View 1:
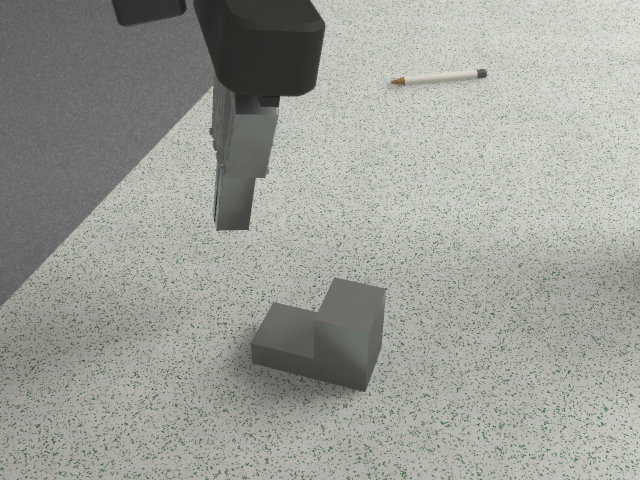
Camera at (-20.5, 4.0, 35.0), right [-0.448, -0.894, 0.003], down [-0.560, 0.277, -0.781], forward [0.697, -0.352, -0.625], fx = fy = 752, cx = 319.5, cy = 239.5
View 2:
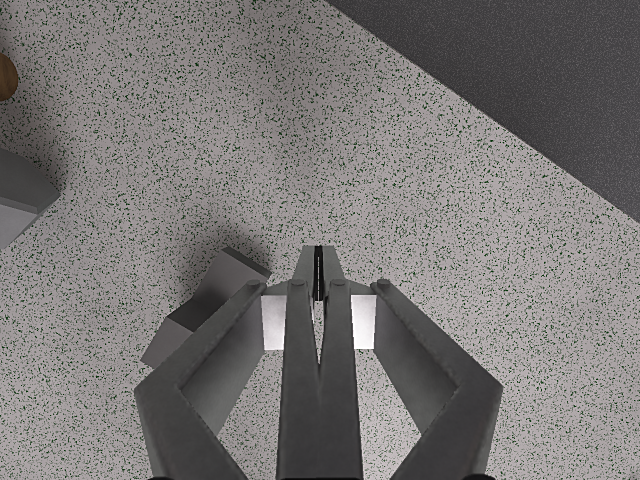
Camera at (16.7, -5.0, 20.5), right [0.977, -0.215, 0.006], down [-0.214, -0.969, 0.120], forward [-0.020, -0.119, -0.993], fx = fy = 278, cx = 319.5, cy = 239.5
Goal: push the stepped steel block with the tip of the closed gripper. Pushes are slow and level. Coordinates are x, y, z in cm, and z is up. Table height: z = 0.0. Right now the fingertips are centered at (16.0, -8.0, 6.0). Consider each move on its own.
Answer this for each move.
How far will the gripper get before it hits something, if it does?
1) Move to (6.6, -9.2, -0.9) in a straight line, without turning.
About 7.0 cm
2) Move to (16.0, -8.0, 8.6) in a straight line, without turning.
All the way
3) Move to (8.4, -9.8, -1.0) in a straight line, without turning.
About 6.1 cm
